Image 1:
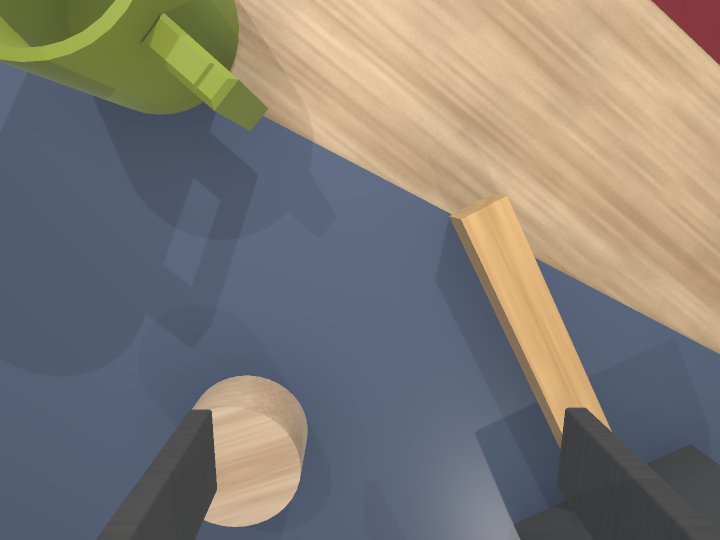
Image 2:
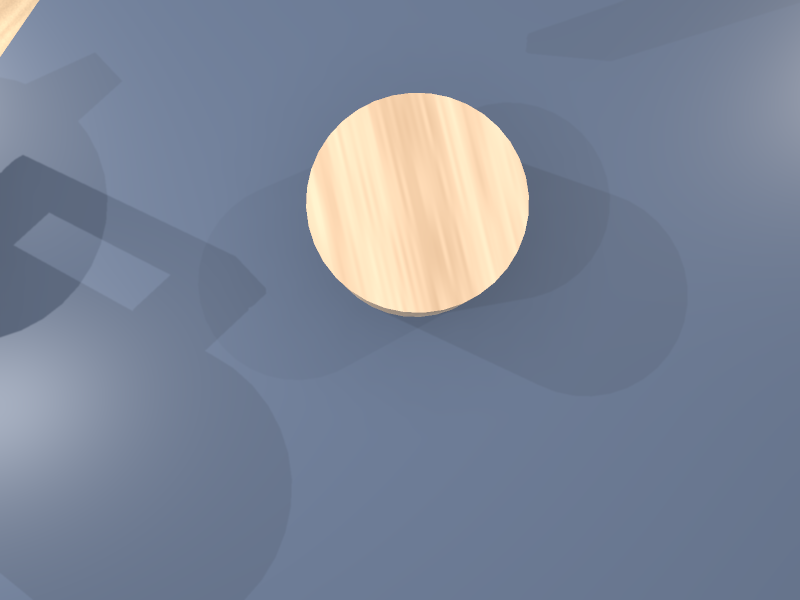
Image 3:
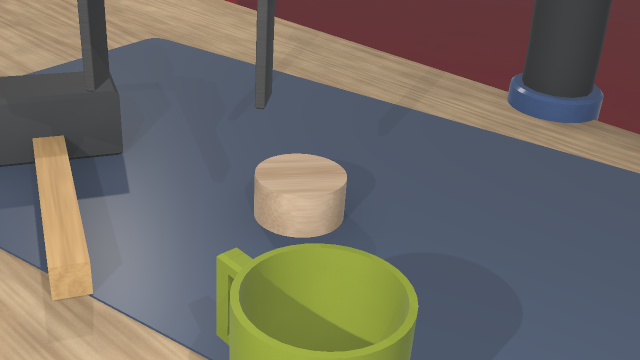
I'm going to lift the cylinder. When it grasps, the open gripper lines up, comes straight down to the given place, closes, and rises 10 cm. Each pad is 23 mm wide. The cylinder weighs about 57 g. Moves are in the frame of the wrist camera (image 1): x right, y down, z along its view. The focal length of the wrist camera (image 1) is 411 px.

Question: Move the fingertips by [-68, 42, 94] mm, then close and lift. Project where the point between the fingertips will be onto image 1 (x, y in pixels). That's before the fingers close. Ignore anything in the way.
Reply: [236, 449]

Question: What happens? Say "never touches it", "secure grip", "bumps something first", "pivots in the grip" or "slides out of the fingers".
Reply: secure grip

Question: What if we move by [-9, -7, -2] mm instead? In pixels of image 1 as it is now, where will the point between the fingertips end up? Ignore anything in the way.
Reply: [355, 422]

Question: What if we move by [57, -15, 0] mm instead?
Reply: [609, 389]

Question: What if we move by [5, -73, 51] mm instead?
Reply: [392, 199]

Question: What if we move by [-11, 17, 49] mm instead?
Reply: [349, 436]

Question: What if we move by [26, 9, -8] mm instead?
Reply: [499, 498]

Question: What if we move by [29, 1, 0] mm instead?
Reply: [499, 449]

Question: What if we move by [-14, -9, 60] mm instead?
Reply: [343, 361]

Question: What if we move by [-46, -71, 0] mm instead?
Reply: [210, 174]
